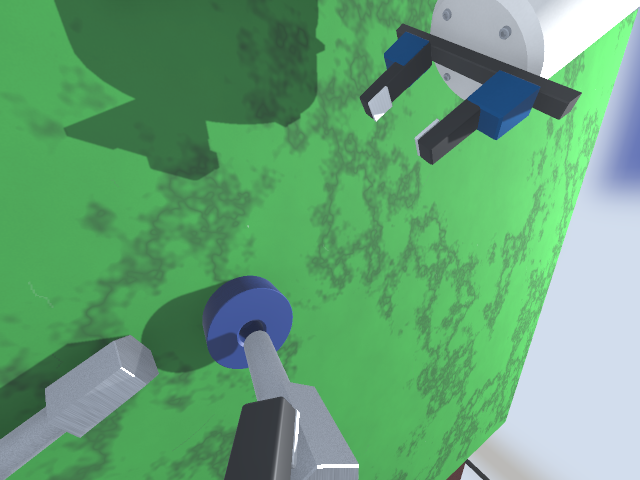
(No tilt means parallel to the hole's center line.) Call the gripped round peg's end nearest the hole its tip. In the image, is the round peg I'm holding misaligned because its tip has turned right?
Yes
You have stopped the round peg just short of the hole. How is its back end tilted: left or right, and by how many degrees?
Left, 5°
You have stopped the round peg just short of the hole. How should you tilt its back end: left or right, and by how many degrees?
Right, 5°
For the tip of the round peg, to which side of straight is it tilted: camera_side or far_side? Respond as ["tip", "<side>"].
["tip", "far_side"]
